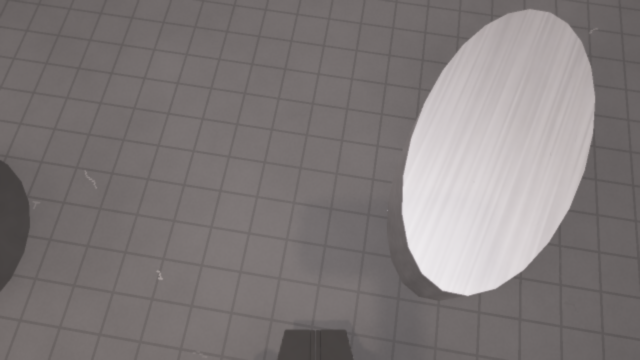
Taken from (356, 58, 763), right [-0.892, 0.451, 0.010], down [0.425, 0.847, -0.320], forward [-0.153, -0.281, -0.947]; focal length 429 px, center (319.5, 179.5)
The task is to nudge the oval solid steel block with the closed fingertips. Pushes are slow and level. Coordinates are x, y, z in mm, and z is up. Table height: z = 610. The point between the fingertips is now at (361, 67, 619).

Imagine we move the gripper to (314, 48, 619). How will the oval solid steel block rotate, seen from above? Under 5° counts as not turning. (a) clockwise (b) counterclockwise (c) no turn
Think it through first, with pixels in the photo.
The push goes from (315, 358) to (413, 236).
In the photo, it goes mostly up.
The center of mass is at (485, 153). Projected to the push's height, it's at (479, 159).
The push's line passes through the center of mass.
Pushing up, through the center of mass, slides it with almost no turn.
Answer: c
